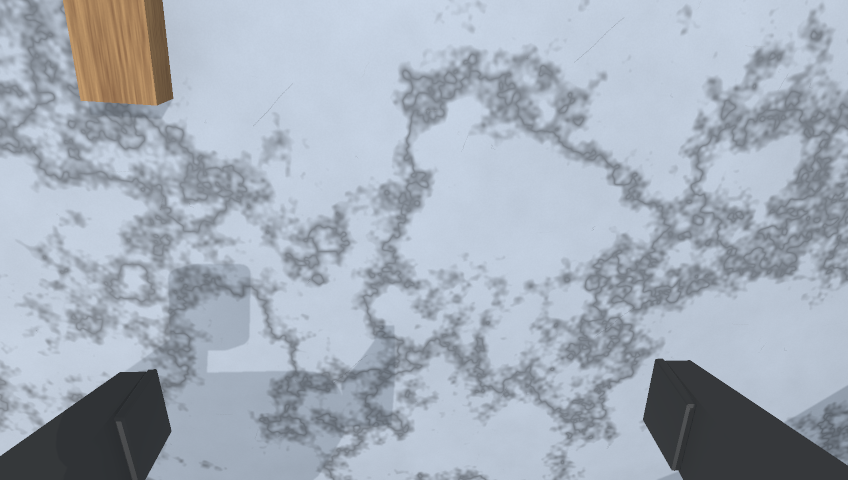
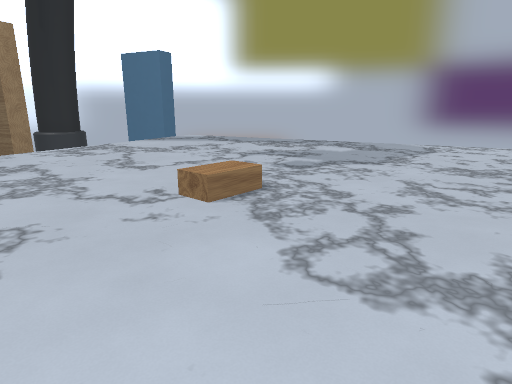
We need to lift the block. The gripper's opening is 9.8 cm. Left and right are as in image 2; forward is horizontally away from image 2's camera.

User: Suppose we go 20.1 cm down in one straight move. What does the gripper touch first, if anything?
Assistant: The table
